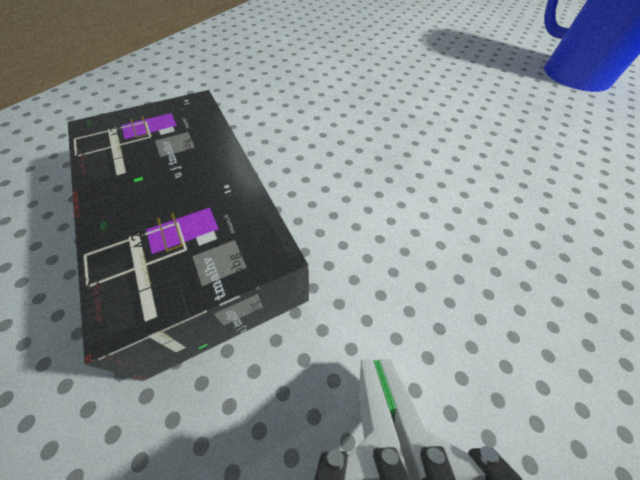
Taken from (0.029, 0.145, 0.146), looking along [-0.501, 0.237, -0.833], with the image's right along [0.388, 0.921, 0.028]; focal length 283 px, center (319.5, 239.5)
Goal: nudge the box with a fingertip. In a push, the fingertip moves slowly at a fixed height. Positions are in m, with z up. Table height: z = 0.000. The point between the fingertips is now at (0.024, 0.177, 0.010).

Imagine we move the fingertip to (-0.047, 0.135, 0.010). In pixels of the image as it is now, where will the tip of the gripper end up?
(239, 277)

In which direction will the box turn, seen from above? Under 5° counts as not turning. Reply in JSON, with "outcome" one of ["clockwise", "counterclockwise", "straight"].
{"outcome": "straight"}
